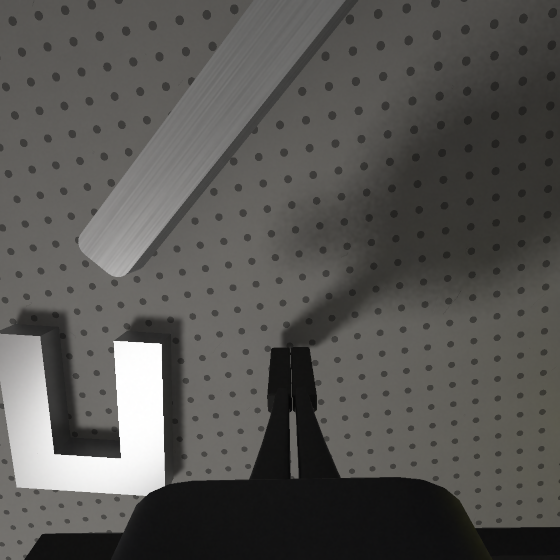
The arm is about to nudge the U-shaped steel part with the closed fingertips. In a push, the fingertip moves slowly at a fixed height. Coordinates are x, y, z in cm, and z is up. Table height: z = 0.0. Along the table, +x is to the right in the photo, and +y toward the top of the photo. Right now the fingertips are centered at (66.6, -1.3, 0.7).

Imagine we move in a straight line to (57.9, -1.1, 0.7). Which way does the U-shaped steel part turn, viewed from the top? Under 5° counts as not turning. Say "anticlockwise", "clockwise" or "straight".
anticlockwise
